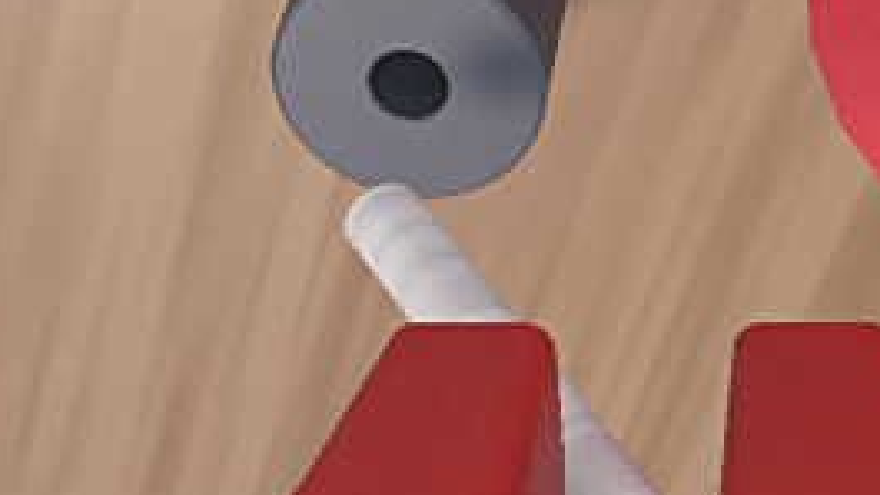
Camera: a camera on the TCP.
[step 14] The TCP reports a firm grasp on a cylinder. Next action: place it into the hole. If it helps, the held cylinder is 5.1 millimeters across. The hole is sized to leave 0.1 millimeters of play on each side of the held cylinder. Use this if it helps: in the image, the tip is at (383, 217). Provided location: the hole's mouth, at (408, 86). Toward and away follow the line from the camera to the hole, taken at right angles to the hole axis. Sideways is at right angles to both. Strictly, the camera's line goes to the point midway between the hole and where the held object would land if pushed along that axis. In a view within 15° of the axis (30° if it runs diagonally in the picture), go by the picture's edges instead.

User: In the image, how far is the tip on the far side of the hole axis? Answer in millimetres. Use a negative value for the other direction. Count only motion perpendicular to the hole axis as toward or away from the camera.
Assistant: 2
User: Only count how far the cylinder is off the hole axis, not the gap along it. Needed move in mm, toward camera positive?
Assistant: 2 mm
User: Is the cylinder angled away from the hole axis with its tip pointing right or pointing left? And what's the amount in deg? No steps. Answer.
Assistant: 34° left
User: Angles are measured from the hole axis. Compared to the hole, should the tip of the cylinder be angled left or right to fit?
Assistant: Right.
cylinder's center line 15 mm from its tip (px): (492, 354)
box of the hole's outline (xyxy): [368, 51, 448, 120]
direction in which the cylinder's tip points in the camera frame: [-0.55, -0.60, 0.57]
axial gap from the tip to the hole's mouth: 13 mm
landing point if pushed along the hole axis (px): (413, 109)
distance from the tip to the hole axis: 2 mm
